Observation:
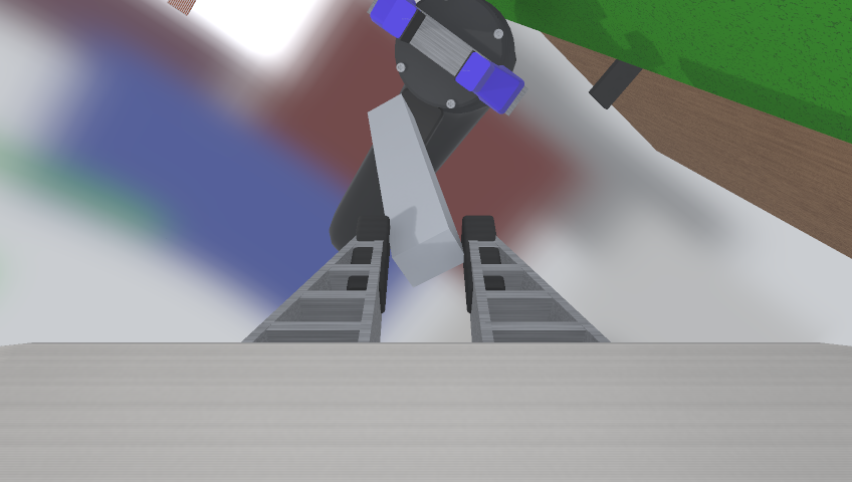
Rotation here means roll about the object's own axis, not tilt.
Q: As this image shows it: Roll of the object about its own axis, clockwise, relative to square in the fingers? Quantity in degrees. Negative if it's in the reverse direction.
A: -27
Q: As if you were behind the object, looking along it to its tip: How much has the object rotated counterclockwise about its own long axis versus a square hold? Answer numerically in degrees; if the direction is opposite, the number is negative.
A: 27
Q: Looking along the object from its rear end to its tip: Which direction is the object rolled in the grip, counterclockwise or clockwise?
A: counterclockwise
